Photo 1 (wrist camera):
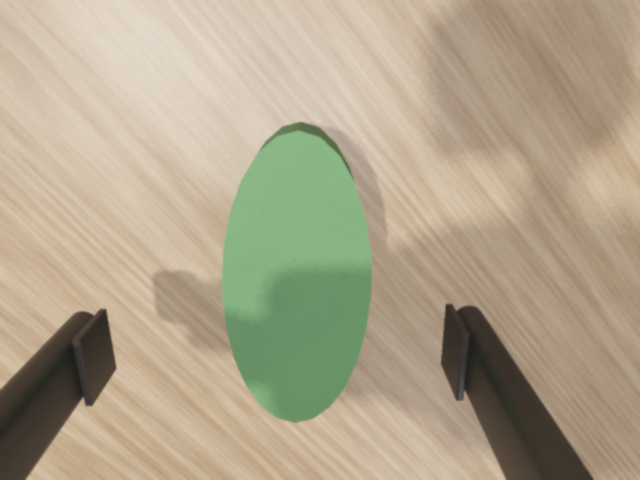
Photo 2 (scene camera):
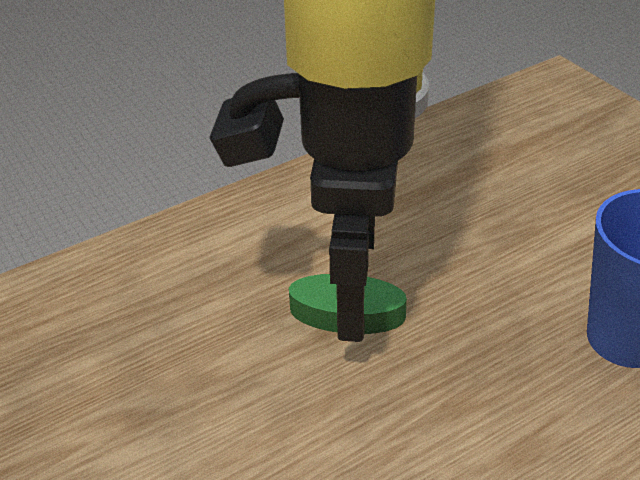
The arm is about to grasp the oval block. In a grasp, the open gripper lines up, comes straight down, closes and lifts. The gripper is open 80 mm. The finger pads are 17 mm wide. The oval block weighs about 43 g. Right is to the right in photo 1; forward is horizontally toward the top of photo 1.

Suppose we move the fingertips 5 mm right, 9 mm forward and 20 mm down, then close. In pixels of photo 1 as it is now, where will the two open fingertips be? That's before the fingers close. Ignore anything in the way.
[155, 269] and [446, 265]

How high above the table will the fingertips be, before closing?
9 mm

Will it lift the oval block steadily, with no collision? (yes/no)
yes
